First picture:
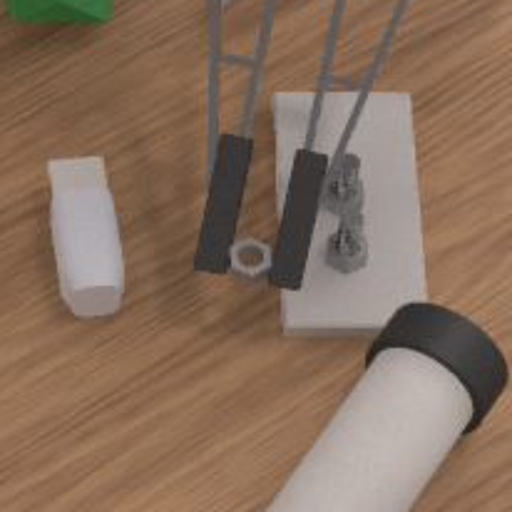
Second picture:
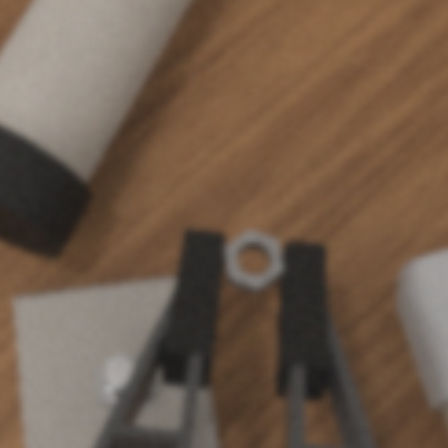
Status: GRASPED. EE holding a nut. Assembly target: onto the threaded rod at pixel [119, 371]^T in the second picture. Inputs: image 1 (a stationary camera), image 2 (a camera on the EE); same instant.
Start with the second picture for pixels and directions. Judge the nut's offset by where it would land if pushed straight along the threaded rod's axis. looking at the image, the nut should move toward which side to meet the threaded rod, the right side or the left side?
the left side

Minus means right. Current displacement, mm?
-23.1 mm

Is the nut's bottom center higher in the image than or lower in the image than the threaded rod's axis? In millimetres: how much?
higher, 19.2 mm

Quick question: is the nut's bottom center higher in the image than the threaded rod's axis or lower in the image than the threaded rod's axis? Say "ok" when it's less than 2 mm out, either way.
higher
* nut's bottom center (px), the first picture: (249, 268)
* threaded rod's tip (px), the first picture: (352, 218)
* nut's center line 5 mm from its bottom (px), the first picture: (250, 256)
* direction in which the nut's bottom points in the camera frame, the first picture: [-0.04, 0.48, 0.88]
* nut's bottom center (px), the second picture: (252, 266)
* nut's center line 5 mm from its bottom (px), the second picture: (254, 259)
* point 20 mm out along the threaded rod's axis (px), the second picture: (111, 349)
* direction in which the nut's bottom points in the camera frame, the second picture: [-0.07, 0.31, 0.95]
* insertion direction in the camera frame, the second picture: [-0.07, 0.31, 0.95]
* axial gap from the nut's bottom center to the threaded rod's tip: 1.1 mm
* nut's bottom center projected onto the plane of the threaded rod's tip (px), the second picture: (251, 268)
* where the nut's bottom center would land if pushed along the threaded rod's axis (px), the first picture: (249, 271)
